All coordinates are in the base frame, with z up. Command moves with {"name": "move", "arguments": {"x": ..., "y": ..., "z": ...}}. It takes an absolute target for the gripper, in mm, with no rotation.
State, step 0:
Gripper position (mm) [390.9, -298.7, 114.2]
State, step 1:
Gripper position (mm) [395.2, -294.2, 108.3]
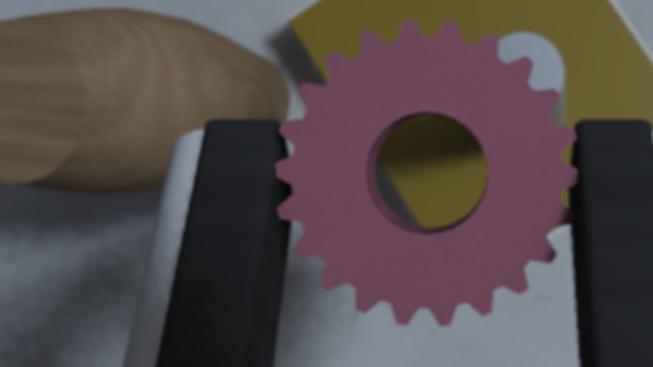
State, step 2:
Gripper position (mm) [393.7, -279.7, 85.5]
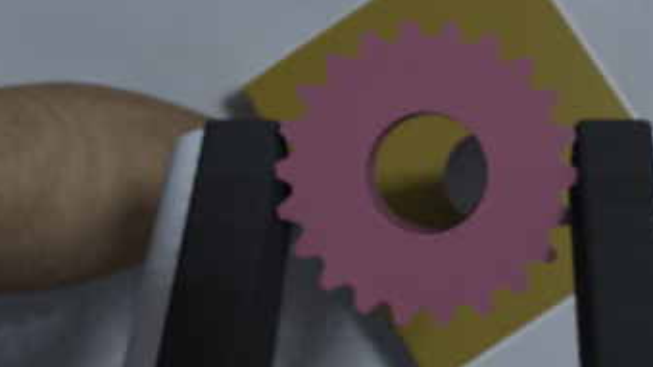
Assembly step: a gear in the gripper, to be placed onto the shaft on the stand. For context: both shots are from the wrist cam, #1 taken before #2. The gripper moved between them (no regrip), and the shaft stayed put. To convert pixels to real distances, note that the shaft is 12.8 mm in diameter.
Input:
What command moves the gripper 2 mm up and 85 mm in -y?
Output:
{"name": "move", "arguments": {"x": 393.7, "y": -364.7, "z": 87.5}}
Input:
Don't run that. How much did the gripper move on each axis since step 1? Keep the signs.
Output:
[-1.5, 14.5, -22.8]
